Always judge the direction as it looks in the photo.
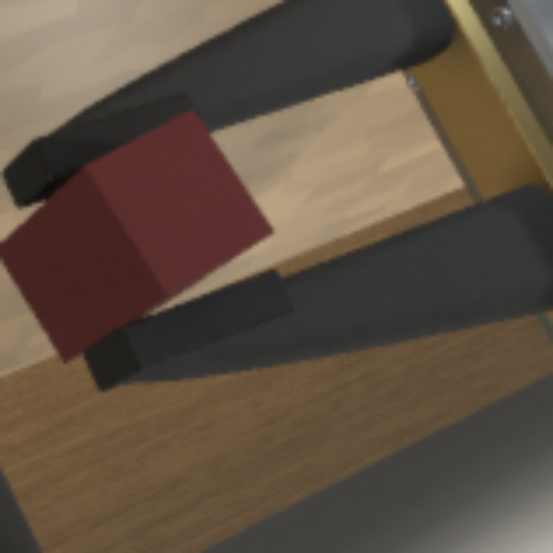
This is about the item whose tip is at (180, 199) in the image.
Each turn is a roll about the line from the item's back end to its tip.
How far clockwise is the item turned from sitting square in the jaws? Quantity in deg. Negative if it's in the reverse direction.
-9

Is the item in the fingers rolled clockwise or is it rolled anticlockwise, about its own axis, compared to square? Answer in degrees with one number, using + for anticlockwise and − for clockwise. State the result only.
+9

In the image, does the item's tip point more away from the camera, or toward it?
Toward
